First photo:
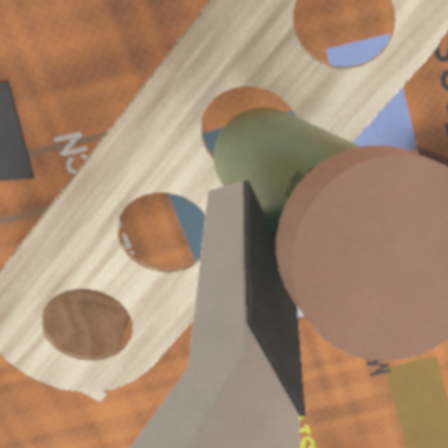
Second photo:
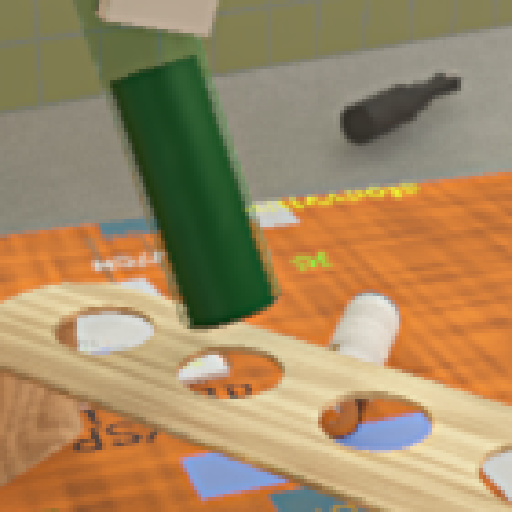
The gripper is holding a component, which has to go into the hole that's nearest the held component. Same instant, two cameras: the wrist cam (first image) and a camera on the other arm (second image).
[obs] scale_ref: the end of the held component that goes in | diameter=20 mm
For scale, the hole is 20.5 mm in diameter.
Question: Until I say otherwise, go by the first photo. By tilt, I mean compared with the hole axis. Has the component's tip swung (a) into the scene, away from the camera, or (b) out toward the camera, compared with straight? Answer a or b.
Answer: a

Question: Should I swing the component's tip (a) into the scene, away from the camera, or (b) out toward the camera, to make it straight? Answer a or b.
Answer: b

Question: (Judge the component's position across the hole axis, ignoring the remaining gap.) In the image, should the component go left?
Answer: Yes

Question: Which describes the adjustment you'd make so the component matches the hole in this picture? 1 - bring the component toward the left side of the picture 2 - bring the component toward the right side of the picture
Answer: 1

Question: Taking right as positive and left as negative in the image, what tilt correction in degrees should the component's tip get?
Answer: 10.2°

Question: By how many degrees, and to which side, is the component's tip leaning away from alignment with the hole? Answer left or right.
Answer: 10.2 degrees, left

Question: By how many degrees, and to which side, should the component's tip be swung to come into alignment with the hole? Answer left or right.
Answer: 10.2 degrees, right
